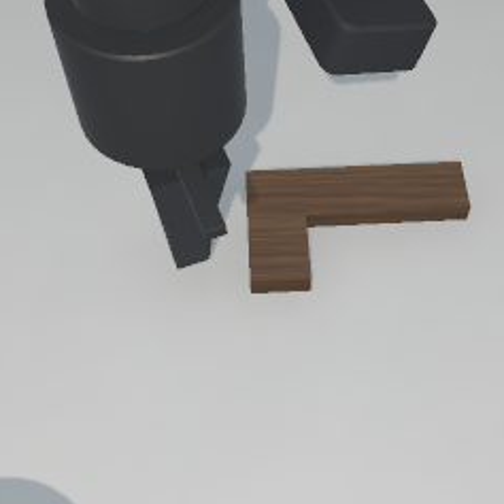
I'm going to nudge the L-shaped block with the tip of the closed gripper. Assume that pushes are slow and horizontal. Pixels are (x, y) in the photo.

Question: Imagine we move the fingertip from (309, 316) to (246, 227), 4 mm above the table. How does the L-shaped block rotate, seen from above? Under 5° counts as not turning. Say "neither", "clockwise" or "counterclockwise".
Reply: clockwise

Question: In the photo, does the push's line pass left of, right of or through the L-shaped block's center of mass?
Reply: Left of it

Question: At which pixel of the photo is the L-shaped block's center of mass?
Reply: (337, 209)

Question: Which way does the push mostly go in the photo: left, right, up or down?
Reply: up
